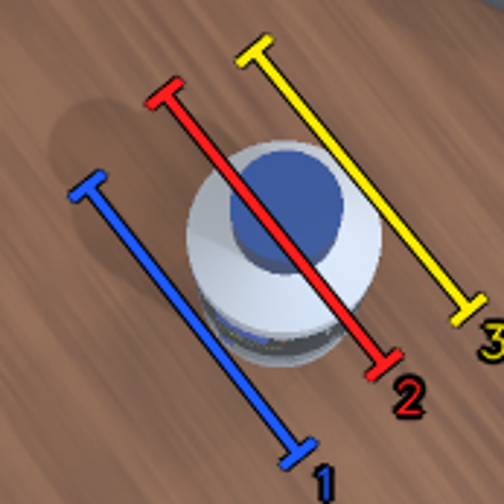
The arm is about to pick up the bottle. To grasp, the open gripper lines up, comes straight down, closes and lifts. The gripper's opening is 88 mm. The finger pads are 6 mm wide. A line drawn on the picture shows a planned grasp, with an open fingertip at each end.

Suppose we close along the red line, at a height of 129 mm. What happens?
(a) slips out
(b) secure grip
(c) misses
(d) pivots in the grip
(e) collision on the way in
b
